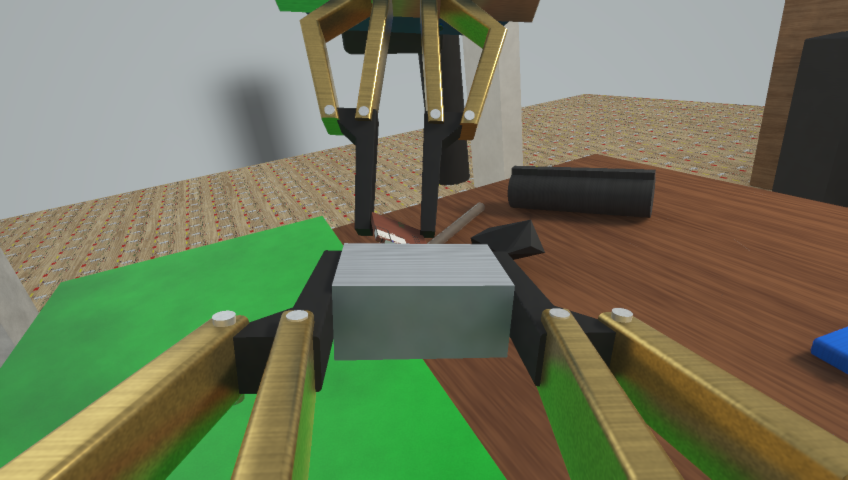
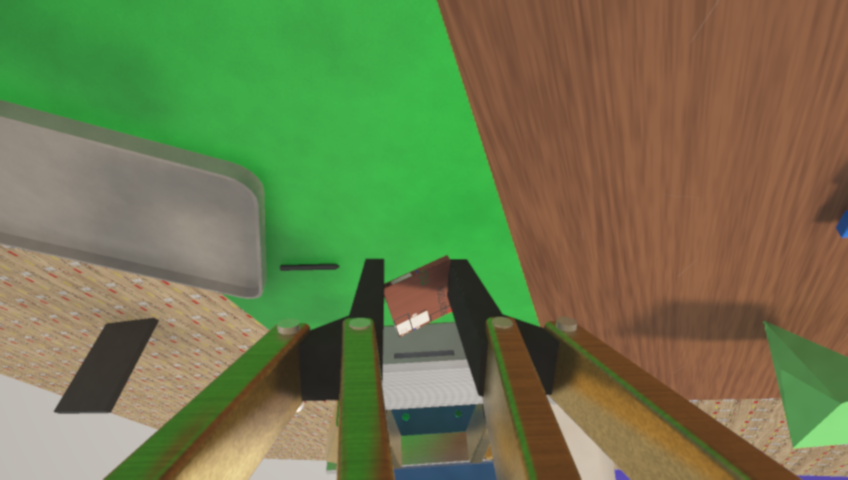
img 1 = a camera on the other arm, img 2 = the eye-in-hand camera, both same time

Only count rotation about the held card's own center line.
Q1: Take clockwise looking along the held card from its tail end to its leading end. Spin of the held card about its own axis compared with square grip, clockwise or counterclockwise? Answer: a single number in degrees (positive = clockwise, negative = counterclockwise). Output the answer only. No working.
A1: -23

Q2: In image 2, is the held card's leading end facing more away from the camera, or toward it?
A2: Away

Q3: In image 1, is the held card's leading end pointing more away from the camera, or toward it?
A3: Toward

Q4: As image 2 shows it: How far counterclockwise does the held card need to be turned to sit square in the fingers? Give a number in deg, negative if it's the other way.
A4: -23
